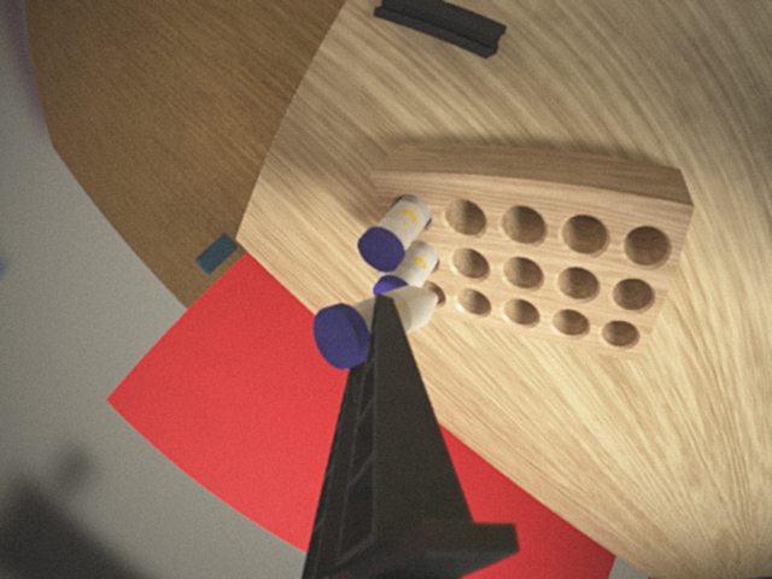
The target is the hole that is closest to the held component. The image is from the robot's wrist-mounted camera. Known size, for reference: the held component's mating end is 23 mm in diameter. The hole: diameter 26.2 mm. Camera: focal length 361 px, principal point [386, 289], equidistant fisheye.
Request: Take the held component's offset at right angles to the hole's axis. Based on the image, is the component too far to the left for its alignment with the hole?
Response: Yes
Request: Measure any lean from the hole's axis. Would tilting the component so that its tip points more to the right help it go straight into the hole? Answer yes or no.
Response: no
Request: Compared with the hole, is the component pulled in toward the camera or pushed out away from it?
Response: Pulled in
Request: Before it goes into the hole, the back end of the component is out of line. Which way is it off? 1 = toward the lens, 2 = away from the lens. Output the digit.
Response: 1
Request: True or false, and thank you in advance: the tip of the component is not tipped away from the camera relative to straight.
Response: False
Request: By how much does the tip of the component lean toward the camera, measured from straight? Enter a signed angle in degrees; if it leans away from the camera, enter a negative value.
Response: -23°
